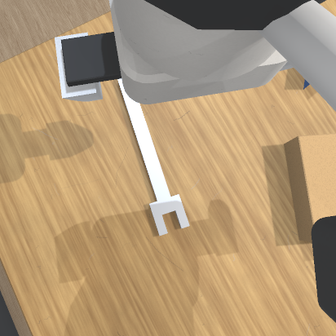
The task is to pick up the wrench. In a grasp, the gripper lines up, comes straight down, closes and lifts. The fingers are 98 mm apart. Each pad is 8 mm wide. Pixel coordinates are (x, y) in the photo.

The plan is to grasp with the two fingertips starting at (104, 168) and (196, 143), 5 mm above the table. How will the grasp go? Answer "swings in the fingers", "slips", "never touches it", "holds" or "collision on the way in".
holds
